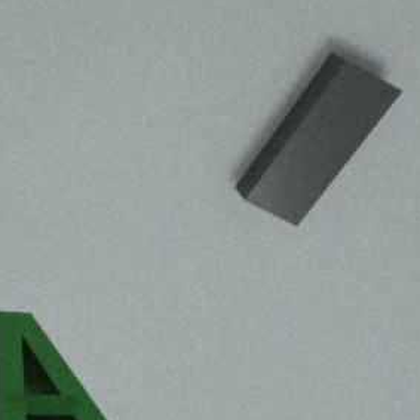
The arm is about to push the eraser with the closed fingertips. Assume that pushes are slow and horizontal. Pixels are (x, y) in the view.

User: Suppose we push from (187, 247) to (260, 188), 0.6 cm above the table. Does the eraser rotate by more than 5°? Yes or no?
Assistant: No

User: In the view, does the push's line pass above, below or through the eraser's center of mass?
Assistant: Through it

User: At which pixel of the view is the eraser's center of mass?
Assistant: (313, 141)

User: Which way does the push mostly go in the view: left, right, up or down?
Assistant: right
